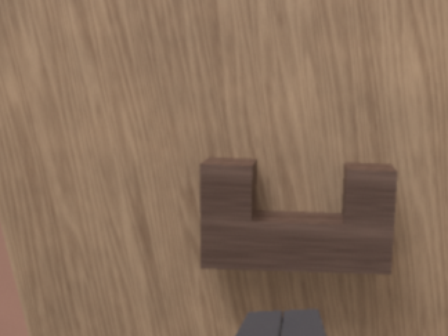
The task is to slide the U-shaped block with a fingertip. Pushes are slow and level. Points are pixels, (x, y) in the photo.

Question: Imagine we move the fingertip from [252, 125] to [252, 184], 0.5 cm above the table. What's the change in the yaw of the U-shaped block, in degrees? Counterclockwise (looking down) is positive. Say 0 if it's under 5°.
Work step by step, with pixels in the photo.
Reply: In the photo, it goes mostly down.
The center of mass is at [298, 222].
The push's line passes left of the center of mass.
Pushing down, left of the center of mass, turns it counterclockwise.
Answer: 20
